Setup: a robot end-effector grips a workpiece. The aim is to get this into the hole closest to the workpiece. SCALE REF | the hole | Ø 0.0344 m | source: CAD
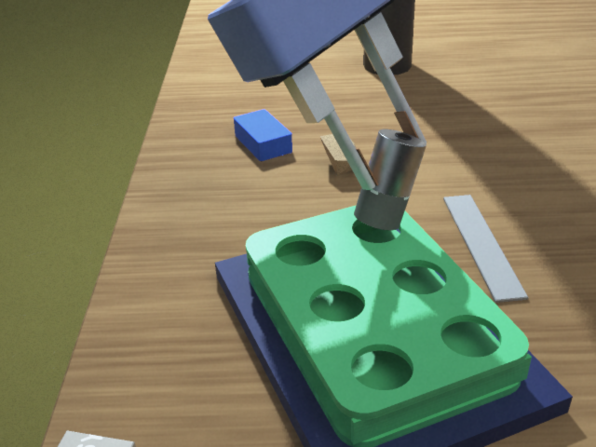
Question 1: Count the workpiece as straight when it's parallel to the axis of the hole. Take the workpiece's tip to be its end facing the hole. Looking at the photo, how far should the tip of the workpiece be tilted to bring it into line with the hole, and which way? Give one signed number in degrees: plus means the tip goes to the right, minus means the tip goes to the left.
14°

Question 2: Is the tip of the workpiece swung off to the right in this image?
No.

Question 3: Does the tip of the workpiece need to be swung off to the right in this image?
Yes.

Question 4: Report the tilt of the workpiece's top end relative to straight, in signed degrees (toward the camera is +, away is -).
-15°

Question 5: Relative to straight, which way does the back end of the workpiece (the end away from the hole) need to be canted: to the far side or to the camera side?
Camera side
